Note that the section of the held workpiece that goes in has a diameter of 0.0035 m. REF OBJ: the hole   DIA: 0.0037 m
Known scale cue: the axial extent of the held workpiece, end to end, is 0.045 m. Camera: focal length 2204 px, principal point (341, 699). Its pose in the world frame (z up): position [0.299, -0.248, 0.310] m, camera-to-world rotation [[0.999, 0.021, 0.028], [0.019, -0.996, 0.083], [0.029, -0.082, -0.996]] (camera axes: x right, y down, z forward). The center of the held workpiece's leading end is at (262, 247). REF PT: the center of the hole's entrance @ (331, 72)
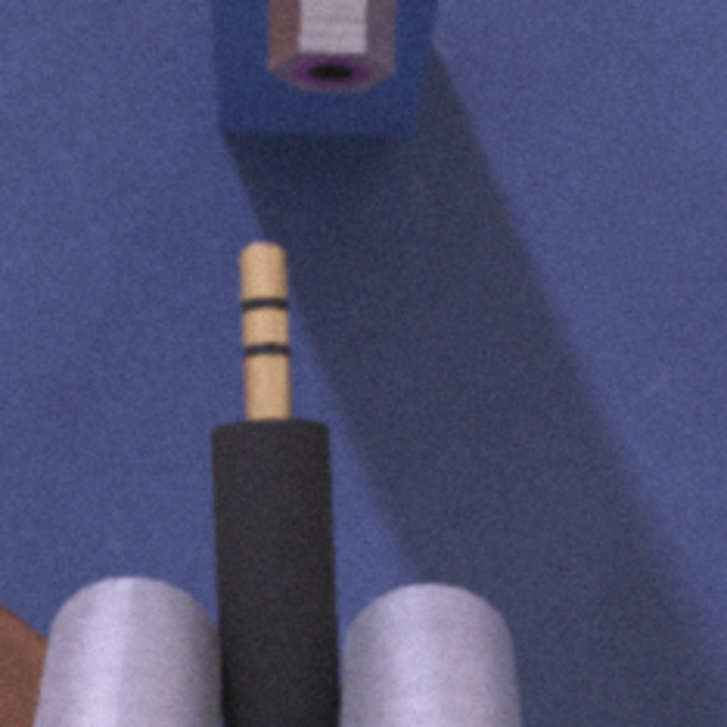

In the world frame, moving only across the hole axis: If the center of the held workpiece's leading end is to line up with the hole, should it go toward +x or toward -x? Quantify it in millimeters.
4.9 mm +x

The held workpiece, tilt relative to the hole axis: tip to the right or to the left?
left

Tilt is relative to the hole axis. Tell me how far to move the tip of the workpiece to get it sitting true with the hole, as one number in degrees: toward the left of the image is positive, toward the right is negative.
-4°

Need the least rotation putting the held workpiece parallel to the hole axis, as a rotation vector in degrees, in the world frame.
[0, 0, -4]

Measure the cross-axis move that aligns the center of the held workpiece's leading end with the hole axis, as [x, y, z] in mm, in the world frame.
[4.9, 0.0, 0.7]

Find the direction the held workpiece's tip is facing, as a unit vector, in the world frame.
[-0.06, 1.00, 0.00]

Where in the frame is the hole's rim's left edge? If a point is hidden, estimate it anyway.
(306, 72)

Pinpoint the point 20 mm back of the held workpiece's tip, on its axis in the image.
(273, 509)

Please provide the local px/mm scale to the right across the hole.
13.2

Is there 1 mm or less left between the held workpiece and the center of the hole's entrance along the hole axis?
no

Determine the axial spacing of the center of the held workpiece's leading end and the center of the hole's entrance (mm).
13.5

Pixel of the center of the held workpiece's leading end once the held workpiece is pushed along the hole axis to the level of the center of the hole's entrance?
(266, 74)
